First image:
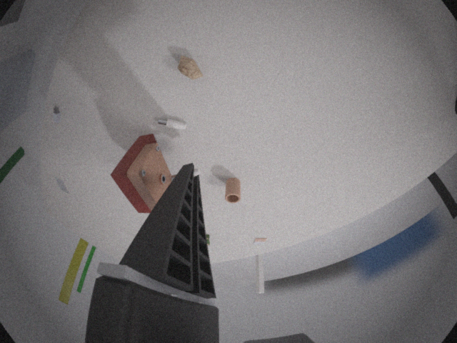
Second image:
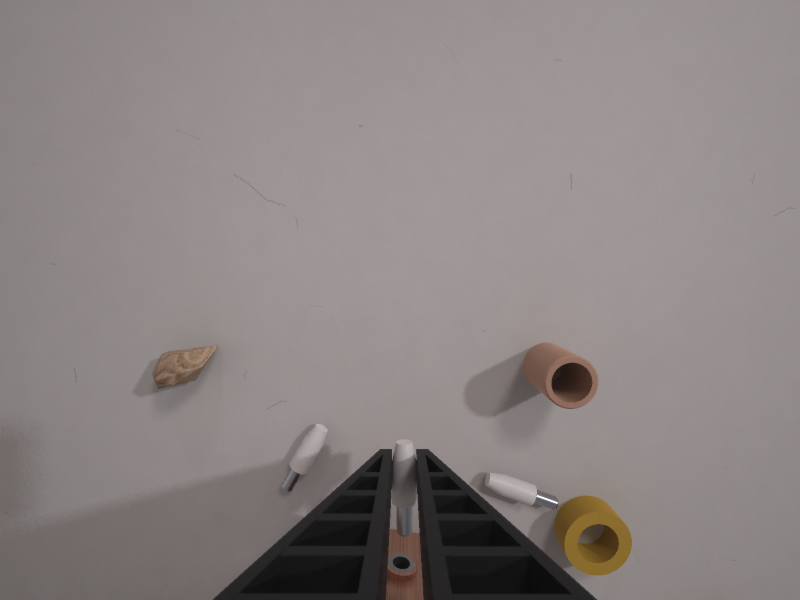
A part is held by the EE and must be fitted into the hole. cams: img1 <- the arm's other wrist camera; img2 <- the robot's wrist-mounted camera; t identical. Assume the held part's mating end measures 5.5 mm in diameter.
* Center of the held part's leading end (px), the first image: (172, 177)
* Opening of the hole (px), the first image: (163, 179)
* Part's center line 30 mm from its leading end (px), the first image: (197, 171)
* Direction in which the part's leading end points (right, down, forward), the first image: [-0.96, 0.23, 0.16]
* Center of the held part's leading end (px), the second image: (404, 533)
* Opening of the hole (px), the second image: (401, 562)
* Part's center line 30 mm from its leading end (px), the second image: (404, 446)
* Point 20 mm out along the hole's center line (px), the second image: (409, 508)
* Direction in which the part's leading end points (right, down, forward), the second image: [0.00, 1.00, -0.01]
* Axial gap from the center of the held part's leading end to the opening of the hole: 10 mm
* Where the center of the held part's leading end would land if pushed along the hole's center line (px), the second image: (400, 561)
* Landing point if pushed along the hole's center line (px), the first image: (163, 178)

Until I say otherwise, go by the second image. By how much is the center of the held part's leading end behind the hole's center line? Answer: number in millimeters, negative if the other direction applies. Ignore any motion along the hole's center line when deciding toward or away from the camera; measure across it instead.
0

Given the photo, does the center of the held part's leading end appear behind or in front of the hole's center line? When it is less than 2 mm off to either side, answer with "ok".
ok

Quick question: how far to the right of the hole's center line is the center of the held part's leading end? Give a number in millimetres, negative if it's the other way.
0

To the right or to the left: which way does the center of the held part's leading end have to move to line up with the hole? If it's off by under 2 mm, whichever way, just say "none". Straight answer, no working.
none

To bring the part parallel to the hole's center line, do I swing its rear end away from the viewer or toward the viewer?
Toward

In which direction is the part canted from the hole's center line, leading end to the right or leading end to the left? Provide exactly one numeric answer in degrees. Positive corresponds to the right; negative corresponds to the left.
+9

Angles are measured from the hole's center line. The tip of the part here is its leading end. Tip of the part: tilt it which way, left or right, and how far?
9° to the left
